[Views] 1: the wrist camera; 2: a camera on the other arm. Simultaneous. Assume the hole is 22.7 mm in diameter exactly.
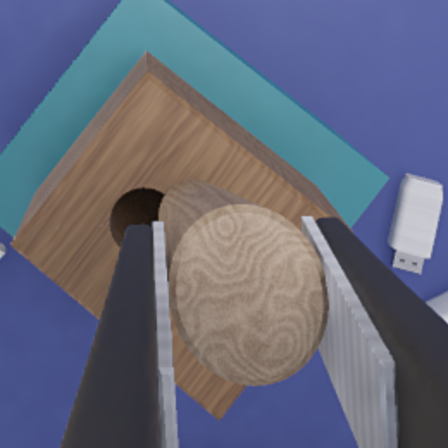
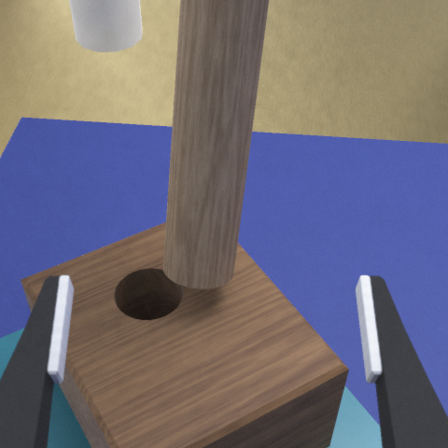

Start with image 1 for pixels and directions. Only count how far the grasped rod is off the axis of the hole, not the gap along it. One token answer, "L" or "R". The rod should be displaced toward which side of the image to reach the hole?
L
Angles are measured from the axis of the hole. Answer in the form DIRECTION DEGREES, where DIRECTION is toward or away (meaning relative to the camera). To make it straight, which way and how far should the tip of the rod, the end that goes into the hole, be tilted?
toward 17
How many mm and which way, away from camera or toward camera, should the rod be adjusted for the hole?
4 mm away from the camera.
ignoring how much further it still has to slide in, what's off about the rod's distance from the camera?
it's too close
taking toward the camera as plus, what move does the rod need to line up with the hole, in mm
-4 mm
